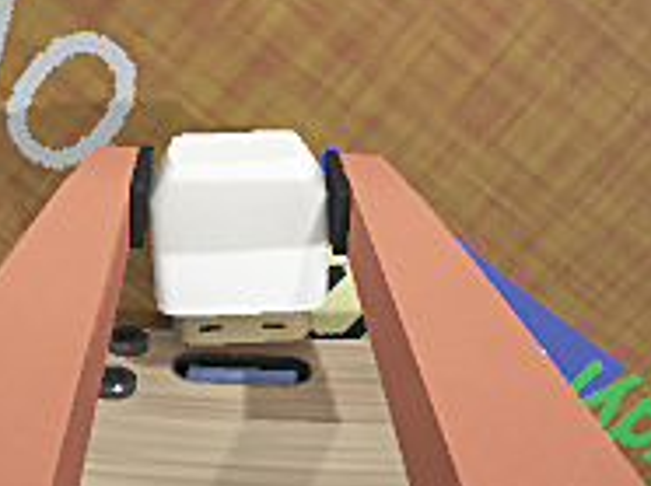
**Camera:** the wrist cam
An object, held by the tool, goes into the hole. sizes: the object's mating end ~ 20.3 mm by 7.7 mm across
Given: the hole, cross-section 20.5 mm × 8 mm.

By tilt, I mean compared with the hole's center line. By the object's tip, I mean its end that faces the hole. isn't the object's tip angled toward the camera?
no
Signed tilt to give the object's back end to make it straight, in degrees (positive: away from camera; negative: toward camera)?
+6°
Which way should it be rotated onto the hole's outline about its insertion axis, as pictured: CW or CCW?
CW
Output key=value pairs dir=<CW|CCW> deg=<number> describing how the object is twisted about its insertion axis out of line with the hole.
dir=CCW deg=6
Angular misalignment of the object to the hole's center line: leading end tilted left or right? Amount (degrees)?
right, 3°
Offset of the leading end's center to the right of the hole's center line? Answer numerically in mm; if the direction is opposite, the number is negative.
0
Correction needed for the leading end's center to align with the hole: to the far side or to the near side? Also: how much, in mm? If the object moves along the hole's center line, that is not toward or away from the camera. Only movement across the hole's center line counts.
0 mm
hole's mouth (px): (242, 368)
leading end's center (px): (243, 327)
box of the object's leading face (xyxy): [174, 310, 312, 345]
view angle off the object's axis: 52°
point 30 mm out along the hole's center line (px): (245, 188)
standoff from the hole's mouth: 7 mm
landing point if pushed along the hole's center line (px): (242, 368)
